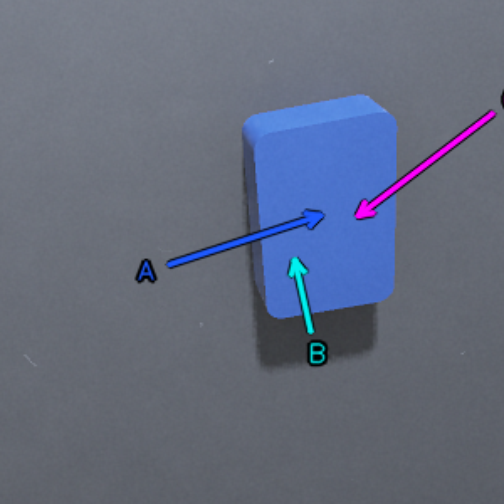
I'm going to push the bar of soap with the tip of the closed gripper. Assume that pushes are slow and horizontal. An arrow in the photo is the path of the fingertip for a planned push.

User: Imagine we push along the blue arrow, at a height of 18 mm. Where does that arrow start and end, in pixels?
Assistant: From [169, 264] to [320, 215]

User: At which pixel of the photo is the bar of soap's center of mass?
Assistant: [319, 210]

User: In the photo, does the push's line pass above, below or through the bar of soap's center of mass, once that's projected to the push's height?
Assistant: Through it

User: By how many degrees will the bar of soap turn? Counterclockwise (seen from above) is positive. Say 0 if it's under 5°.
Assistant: 0
